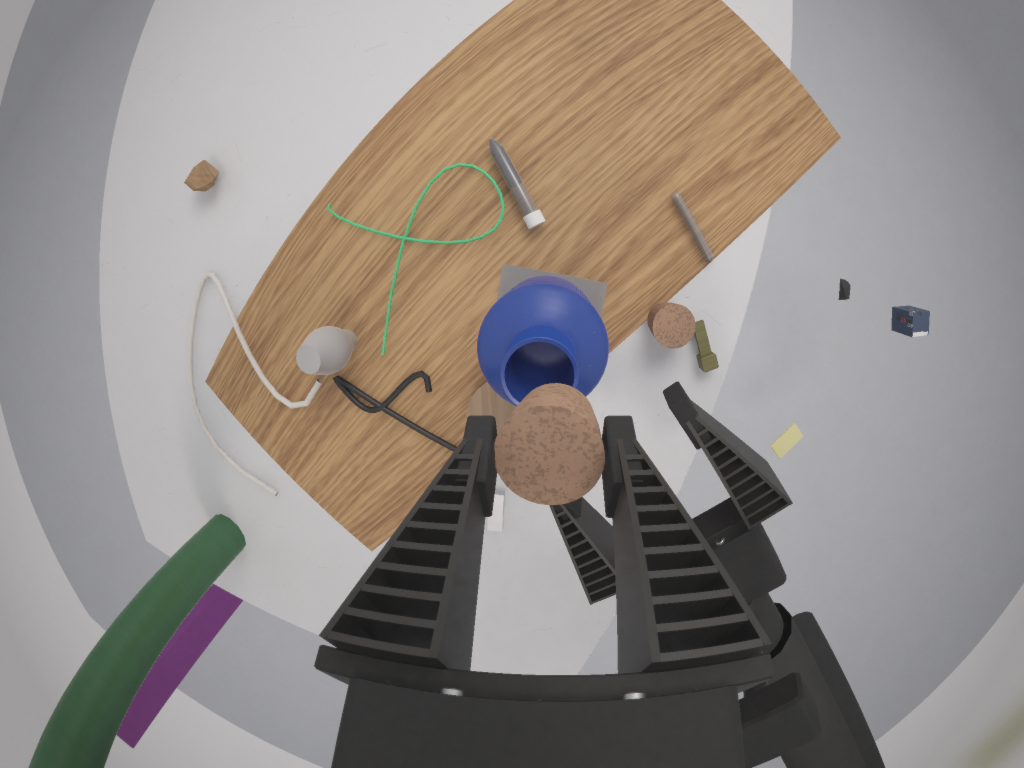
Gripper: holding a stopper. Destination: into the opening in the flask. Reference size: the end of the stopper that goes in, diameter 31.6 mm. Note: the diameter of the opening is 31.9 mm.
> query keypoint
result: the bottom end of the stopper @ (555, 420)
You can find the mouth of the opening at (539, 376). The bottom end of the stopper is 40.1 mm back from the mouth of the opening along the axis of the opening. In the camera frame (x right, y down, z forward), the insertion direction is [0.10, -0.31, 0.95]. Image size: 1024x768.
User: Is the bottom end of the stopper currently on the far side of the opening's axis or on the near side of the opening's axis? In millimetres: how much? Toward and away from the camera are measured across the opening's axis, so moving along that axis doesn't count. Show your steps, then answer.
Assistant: Leading end at (555, 420), opening at (539, 376)
Gap along the axis ≈ 40.1 mm
Pushed straight in, it lands at (555, 385)
Its miss has a component of 8.4 px to the far side
Scale that way ≈ 2.1 px/mm
Offset = 8.4 / 2.1 = 4.0 mm
=> far side, 4.0 mm
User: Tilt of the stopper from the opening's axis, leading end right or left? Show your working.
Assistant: Leading end at (555, 420)
30 mm back along its center line: (548, 458)
If it were straight, that would be at (555, 459)
The difference has a component of 7.1 px left
At about 3.37 px/mm, that's 7.1 / 3.37 = 2.1 mm
Its tail end leans asin(2.1 / 30) = 4° that way, so its leading end points right
=> right
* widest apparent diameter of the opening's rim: 70 px
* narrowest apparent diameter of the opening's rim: 67 px
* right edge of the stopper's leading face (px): (594, 423)
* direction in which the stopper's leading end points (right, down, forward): [0.17, -0.29, 0.94]
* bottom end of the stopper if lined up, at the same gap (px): (535, 408)
